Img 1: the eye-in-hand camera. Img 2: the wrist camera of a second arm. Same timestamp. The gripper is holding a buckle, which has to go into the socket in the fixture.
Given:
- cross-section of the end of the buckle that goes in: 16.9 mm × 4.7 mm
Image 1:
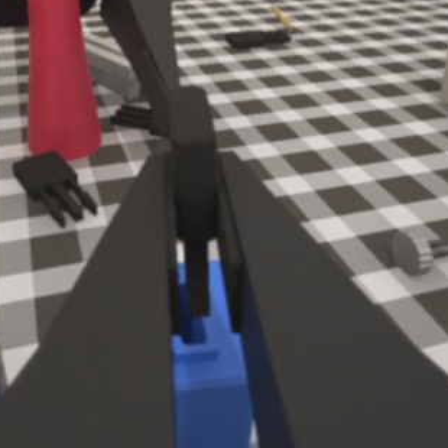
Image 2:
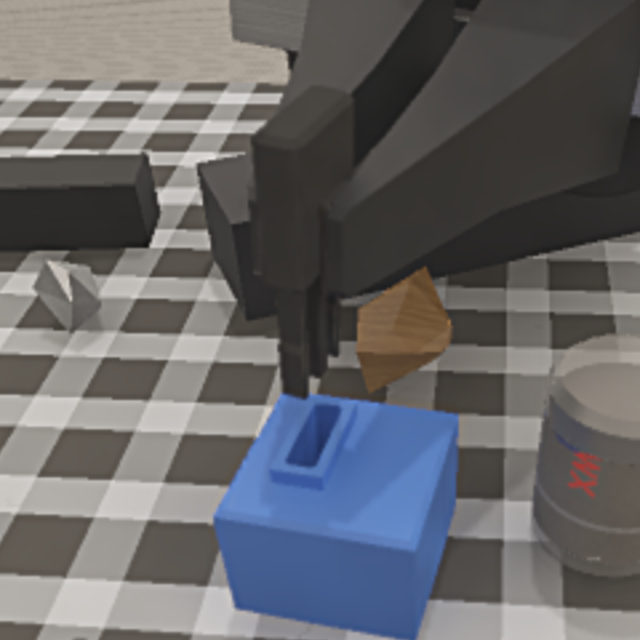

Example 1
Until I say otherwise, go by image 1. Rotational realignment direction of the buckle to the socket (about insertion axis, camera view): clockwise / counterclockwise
counterclockwise

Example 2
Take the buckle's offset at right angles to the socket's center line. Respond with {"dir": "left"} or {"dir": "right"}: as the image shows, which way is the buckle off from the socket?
{"dir": "right"}

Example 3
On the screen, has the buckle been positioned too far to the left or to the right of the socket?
It has been positioned too far to the right.

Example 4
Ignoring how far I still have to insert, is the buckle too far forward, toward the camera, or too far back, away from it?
It's too far forward.

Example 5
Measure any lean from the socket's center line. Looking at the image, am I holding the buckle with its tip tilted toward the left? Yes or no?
No
